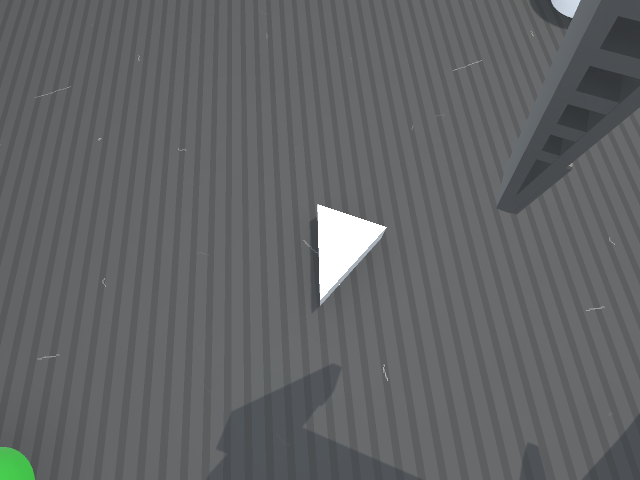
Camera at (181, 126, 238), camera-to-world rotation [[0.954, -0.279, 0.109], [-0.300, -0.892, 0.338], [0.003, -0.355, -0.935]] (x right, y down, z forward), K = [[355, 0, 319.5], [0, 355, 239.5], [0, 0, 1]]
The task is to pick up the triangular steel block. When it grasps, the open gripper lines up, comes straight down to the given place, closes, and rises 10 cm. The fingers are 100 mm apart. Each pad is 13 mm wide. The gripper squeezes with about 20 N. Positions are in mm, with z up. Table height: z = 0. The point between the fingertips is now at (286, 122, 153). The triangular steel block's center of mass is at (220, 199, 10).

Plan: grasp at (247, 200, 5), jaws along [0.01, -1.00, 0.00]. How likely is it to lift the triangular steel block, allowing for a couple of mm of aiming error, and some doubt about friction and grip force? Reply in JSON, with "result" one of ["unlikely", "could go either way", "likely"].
{"result": "could go either way"}
